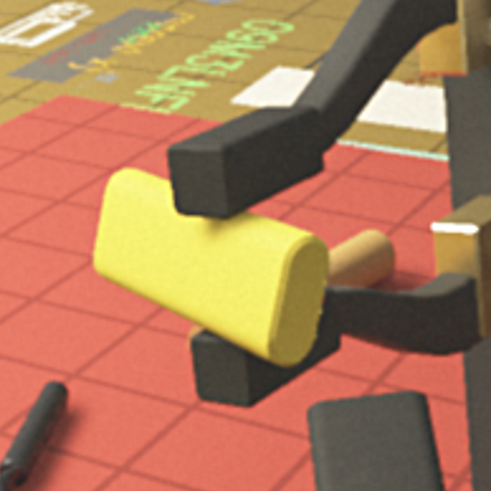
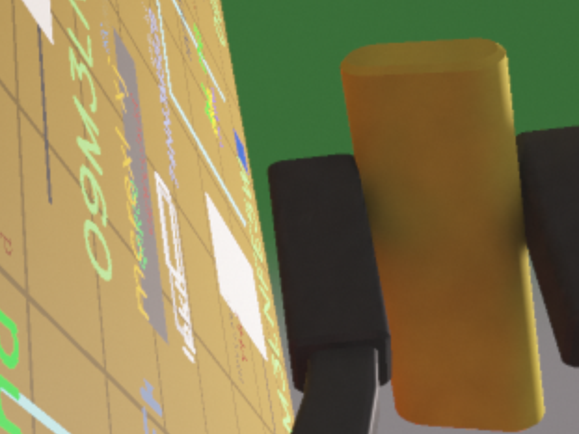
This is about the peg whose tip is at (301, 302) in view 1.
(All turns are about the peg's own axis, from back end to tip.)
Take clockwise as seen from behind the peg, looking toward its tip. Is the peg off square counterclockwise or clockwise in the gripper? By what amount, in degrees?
Counterclockwise, 18.9°
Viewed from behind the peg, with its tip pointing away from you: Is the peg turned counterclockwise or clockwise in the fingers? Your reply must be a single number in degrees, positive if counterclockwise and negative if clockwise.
18.9
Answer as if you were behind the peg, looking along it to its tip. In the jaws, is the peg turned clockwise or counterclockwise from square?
Counterclockwise
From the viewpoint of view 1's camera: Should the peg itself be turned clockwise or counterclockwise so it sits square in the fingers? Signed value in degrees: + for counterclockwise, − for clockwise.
18.9
